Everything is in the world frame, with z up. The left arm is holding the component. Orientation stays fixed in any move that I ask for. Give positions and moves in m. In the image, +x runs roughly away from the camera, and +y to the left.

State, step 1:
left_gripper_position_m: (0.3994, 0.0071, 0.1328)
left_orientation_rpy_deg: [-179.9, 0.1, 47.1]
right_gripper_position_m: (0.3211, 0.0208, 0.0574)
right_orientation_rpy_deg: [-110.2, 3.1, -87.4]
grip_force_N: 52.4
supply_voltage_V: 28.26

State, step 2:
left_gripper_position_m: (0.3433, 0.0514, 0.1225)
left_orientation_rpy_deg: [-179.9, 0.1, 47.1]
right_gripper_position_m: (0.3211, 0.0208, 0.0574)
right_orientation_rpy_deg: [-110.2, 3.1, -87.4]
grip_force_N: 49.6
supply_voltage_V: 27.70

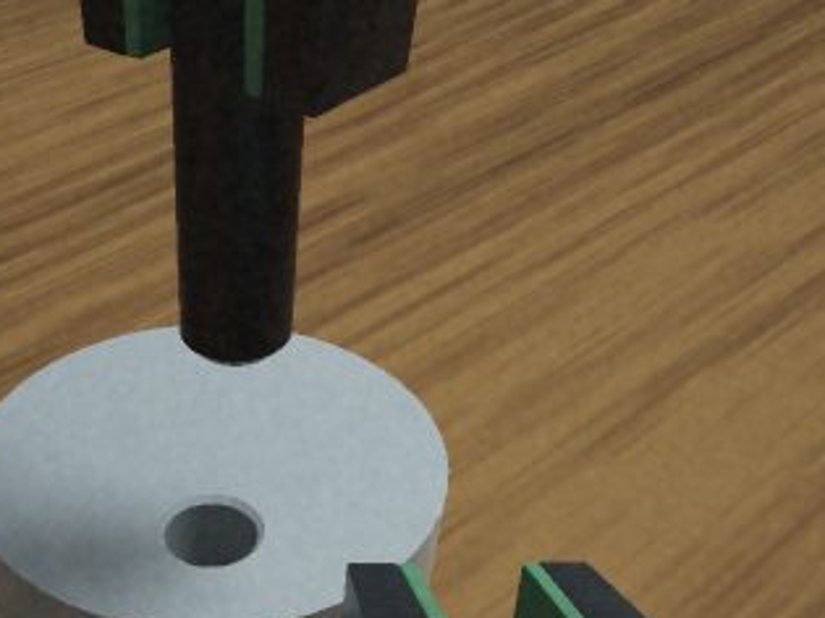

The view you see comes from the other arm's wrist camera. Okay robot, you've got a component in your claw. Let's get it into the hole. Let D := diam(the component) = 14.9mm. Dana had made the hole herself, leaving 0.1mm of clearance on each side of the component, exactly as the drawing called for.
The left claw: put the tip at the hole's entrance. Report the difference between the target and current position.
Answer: (0.0020, 0.0037, -0.0355)
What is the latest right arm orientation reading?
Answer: [-110.2, 3.1, -87.4]
